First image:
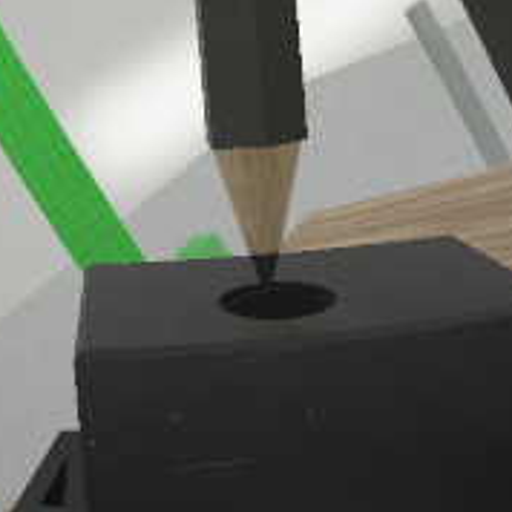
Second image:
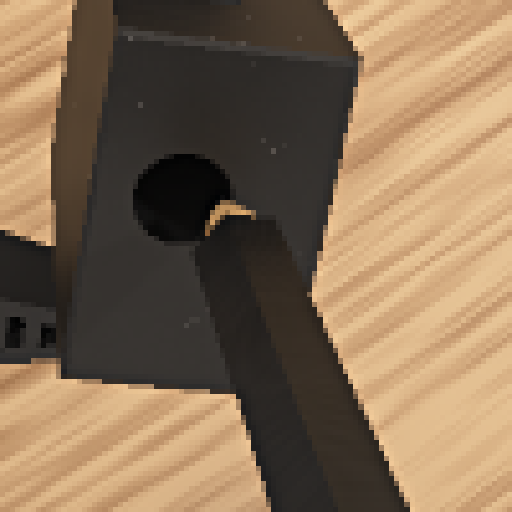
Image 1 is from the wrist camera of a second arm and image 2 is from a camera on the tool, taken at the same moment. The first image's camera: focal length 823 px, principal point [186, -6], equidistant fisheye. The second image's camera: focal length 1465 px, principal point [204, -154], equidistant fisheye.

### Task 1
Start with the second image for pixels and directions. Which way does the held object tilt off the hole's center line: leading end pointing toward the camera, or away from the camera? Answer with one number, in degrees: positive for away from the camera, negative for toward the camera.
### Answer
+2
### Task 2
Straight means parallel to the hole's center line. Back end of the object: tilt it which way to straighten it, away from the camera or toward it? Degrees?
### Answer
Away from the camera, 2°
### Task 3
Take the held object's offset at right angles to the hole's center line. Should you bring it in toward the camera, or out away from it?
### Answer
In toward the camera
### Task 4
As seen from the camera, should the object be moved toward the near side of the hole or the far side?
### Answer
near
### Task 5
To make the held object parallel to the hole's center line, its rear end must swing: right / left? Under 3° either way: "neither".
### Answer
neither
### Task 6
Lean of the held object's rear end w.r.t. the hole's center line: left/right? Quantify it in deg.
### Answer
right, 2°
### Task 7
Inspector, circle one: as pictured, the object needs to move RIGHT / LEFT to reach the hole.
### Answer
Left
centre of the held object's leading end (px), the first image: [266, 284]
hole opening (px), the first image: [277, 299]
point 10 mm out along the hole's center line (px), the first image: [274, 189]
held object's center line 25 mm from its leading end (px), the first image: [245, 13]
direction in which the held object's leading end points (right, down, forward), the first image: [0.08, 1.00, -0.06]
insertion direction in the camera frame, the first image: [0.04, 1.00, -0.04]
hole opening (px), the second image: [182, 199]
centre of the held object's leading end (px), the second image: [221, 202]
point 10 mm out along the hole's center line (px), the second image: [192, 242]
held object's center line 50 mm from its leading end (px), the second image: [321, 462]
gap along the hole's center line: 0.2 mm
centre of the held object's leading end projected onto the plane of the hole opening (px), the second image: [221, 202]
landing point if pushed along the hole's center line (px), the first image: [266, 286]
